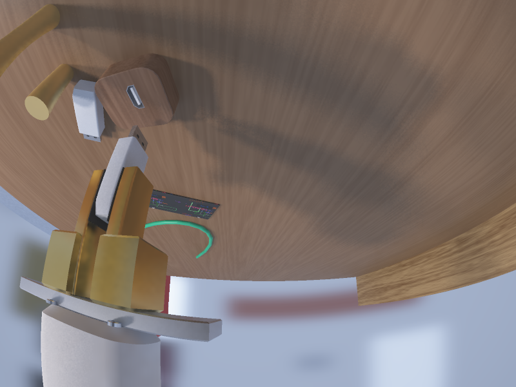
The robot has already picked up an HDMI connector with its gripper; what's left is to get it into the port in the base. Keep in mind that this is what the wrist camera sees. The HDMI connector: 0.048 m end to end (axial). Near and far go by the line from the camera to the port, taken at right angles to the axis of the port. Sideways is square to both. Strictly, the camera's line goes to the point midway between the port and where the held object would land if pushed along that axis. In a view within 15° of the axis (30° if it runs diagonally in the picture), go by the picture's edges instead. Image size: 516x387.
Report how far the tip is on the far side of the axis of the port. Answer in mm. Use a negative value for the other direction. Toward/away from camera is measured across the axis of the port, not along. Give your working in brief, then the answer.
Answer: Tip at (139,134), port at (134,97)
Gap along the axis ≈ 10.5 mm
Pushed straight in, it lands at (145,120)
Its miss has a component of 16.4 px to the far side
Scale that way ≈ 1.33 px/mm
Offset = 16.4 / 1.33 = 12.3 mm
Final answer: 12.3
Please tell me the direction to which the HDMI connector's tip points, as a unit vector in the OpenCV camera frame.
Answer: [-0.01, -0.88, 0.47]
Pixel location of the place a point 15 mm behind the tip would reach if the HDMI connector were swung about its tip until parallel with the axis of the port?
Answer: (130,157)
